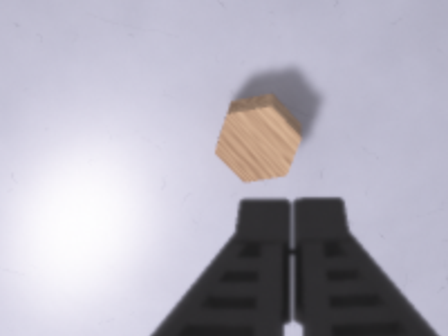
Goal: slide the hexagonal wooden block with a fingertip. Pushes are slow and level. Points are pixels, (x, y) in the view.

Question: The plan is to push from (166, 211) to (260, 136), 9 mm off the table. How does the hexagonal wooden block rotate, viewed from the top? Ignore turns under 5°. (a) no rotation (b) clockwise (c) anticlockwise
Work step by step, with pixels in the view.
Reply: In the view, it goes mostly right.
The center of mass is at (258, 138).
The push's line passes through the center of mass.
Pushing right, through the center of mass, slides it with almost no turn.
Answer: a
